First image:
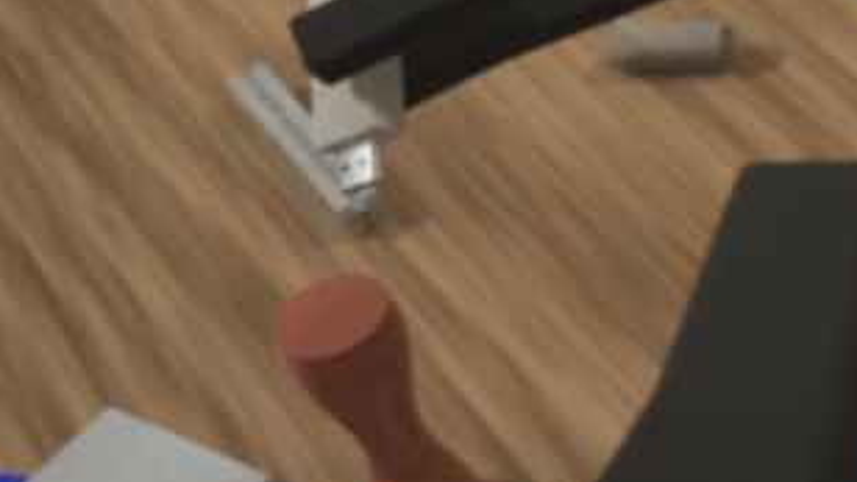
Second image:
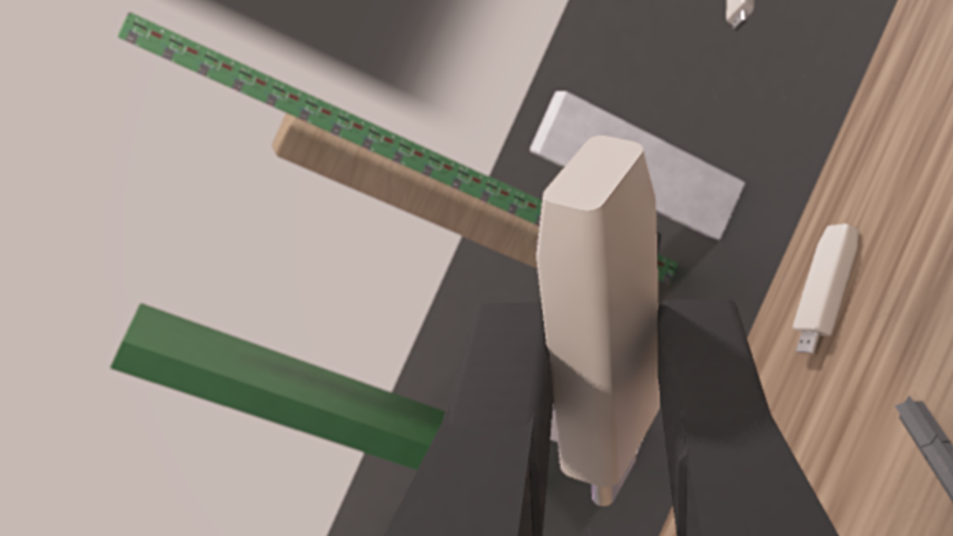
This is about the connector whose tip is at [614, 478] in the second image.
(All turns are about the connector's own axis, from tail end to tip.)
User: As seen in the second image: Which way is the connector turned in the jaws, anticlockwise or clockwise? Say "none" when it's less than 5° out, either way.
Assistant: clockwise
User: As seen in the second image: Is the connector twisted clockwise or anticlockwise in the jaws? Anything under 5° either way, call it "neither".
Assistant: clockwise
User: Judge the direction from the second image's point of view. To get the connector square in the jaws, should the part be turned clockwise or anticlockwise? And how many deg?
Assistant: anticlockwise, 25.4°
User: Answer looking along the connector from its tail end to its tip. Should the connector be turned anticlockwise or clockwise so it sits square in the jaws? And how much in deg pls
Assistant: anticlockwise, 25.4°
